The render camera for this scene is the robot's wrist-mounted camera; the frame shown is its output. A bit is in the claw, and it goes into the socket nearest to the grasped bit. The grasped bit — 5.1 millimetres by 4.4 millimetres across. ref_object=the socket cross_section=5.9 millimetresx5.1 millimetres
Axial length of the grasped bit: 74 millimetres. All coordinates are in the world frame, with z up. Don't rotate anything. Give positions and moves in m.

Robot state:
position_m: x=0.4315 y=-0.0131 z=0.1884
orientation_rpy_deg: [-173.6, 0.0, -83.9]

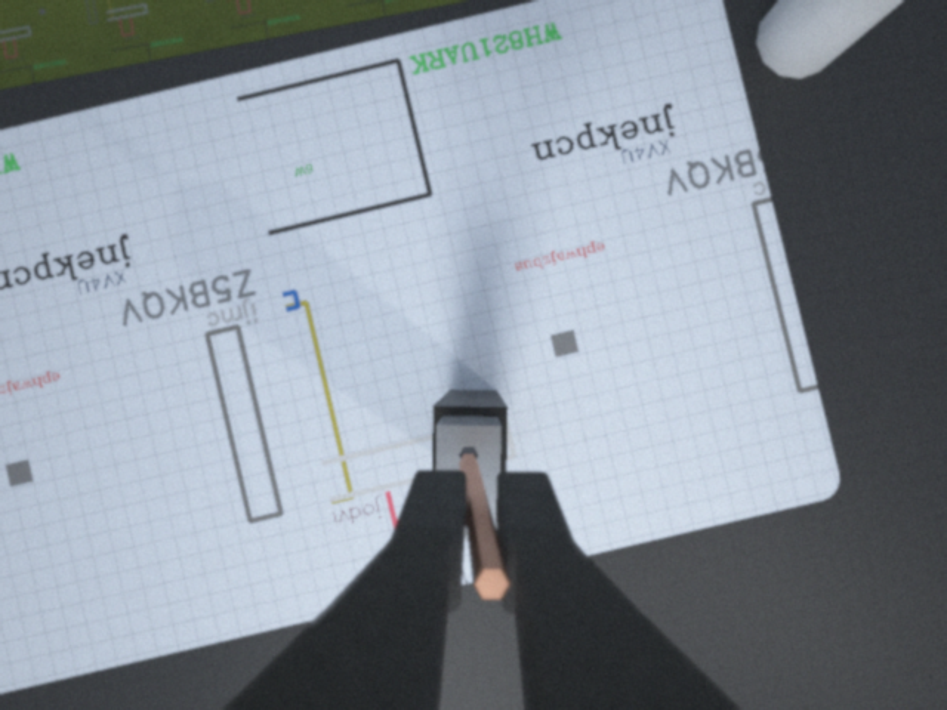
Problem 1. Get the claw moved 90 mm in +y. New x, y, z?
x=0.4315 y=0.0769 z=0.1884
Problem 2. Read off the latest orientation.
[-173.6, 0.0, -83.9]
